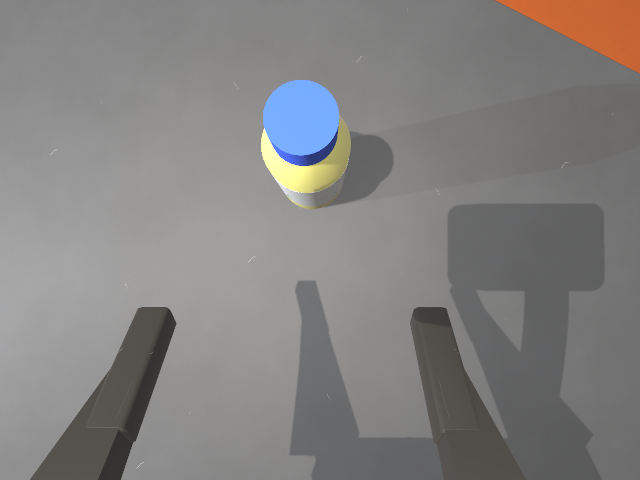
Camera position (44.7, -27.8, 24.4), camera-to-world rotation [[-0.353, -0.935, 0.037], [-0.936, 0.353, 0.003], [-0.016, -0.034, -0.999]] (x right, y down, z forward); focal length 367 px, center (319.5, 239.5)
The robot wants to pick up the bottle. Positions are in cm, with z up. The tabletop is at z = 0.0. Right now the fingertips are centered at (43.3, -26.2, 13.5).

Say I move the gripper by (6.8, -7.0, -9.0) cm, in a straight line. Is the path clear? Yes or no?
No

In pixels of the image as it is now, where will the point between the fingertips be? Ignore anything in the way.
(383, 124)

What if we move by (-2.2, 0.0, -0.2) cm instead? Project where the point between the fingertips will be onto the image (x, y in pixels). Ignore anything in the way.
(318, 384)

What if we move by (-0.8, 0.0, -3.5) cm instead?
(307, 319)

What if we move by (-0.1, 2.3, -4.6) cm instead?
(251, 319)

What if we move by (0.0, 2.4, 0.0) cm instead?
(216, 343)
